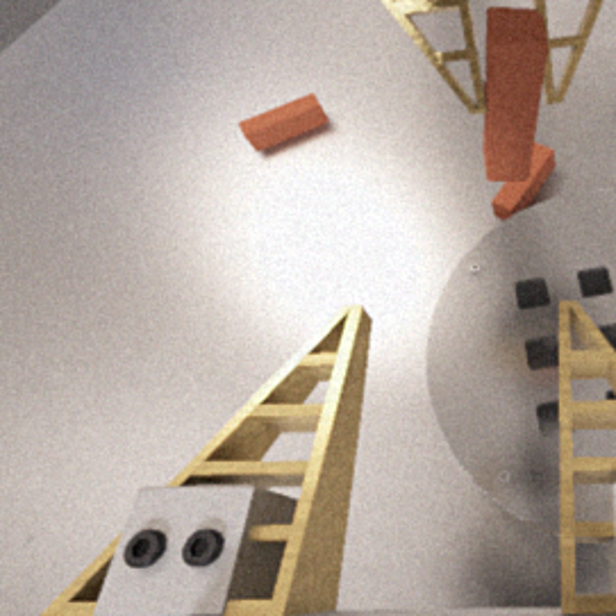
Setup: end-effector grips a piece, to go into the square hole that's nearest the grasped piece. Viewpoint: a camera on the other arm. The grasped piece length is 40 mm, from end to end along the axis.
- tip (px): (505, 165)
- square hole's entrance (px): (532, 293)
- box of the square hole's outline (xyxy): [513, 276, 550, 310]
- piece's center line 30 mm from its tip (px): (513, 68)
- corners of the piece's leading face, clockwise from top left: (482, 149), (524, 149), (529, 181), (486, 182)
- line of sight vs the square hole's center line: 28 deg
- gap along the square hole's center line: 68 mm
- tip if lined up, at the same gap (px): (512, 175)
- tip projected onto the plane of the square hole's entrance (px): (527, 285)
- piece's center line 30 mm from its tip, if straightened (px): (488, 67)

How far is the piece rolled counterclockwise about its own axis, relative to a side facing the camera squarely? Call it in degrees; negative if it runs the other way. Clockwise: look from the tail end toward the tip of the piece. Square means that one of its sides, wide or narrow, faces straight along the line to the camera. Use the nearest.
10

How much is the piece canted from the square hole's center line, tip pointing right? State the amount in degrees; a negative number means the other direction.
-10

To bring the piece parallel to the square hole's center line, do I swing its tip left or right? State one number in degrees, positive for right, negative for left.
10

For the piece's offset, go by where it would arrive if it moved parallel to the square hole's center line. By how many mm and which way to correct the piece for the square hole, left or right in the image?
1 mm right

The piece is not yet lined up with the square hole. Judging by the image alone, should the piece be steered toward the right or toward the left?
Toward the right

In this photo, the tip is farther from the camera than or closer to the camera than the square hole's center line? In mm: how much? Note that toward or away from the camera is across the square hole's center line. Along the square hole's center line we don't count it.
farther, 4 mm

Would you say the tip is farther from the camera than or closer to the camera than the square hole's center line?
farther
